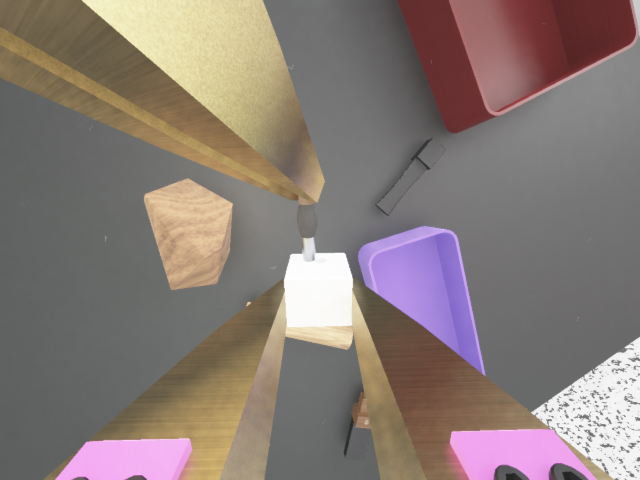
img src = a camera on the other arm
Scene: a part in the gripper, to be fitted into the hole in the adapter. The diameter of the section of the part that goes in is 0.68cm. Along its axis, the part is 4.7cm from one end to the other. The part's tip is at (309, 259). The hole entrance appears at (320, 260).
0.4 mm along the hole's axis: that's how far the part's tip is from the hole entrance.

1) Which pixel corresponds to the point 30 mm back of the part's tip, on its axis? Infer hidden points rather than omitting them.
(306, 204)
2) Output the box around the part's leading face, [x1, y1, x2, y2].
[302, 256, 315, 262]
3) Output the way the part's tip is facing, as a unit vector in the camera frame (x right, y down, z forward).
[0.03, 0.92, 0.39]
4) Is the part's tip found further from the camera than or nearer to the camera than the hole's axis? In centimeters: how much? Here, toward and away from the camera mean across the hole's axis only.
further, 0.12 cm
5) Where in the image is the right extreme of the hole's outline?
(326, 260)
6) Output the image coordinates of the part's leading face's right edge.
(315, 258)
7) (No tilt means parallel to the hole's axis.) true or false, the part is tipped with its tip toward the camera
false
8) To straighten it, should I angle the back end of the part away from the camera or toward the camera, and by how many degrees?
Away from the camera, 5 degrees
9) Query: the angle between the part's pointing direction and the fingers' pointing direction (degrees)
52 degrees
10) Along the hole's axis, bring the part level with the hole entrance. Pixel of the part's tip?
(309, 259)
